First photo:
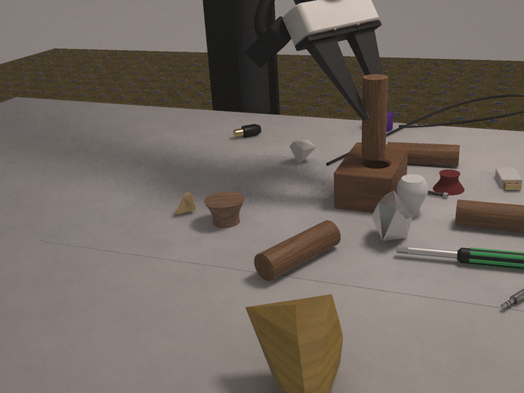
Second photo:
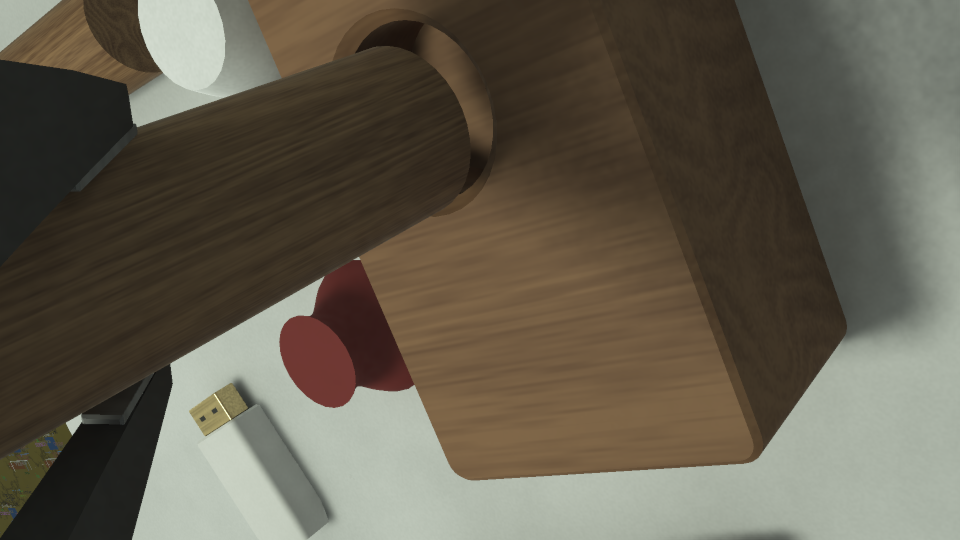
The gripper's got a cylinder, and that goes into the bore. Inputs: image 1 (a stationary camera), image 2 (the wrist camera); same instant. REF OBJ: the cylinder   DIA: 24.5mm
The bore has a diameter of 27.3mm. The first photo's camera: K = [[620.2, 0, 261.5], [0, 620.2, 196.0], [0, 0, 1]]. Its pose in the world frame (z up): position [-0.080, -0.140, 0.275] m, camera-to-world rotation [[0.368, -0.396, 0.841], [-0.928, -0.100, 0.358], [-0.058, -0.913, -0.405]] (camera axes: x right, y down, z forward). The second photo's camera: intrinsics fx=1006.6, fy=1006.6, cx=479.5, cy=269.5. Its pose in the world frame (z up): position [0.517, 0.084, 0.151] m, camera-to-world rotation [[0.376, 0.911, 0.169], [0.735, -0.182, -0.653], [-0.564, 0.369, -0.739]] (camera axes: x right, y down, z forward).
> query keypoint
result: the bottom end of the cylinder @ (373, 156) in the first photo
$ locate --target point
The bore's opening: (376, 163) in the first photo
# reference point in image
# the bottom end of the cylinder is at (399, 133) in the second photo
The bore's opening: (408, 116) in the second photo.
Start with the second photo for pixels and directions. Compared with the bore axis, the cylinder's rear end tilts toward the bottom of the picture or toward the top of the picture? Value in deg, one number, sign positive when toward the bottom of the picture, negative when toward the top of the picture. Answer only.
+1
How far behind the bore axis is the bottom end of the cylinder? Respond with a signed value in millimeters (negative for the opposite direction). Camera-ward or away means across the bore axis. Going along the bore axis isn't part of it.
-3
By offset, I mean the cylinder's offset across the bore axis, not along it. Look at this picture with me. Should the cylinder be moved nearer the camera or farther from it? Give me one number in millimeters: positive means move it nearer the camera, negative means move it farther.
-3 mm
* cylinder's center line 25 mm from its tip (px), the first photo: (373, 132)
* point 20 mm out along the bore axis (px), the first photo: (376, 144)
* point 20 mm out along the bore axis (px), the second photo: (315, 155)
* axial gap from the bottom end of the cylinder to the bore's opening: 7 mm
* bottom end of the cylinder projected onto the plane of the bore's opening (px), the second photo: (429, 120)
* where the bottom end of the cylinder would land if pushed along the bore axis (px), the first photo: (373, 162)
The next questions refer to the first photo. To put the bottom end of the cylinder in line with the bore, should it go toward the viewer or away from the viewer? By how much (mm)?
2 mm toward
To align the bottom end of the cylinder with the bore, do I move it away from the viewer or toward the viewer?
toward
